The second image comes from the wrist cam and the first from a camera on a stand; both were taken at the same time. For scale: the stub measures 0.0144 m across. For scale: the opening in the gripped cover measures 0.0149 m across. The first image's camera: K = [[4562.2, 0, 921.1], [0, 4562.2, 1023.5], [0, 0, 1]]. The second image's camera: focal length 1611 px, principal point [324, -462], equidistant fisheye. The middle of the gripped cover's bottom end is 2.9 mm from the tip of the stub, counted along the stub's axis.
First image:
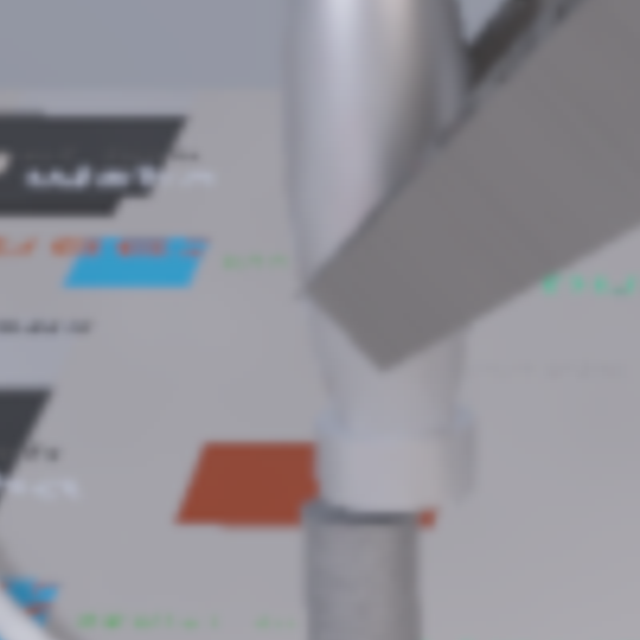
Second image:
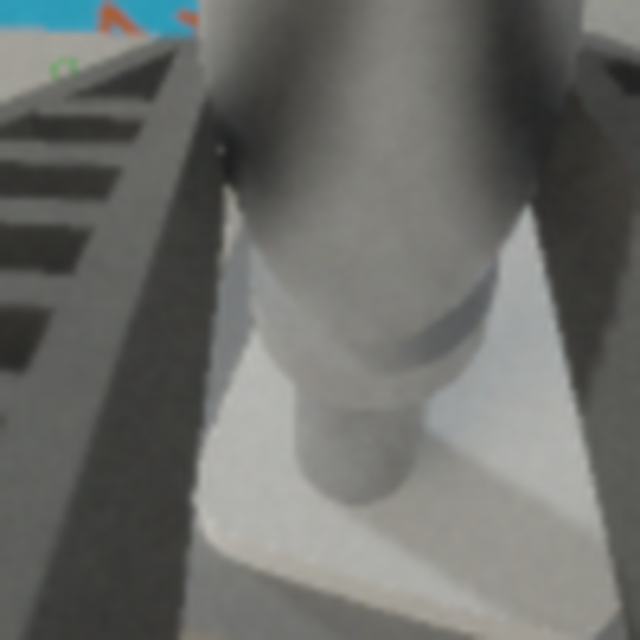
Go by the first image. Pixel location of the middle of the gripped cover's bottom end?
[399, 488]

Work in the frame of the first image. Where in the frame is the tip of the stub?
[359, 508]

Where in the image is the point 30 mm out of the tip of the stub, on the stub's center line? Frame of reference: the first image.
[351, 272]

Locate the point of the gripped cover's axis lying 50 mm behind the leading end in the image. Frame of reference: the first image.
[375, 88]

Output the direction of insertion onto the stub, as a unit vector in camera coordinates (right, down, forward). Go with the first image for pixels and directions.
[-0.02, 0.91, 0.41]

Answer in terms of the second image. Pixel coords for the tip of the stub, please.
[380, 262]

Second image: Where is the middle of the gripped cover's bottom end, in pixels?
[372, 303]

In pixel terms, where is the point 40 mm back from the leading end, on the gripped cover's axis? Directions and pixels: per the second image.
[387, 63]

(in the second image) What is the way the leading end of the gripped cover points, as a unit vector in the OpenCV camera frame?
[0.00, 0.76, 0.65]

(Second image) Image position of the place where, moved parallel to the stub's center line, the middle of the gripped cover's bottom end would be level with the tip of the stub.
[370, 315]

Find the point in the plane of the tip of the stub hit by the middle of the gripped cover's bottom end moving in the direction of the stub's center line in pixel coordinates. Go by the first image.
[399, 510]

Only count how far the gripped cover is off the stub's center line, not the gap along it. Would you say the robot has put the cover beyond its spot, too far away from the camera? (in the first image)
No

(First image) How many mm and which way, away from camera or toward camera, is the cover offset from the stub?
1 mm toward the camera.
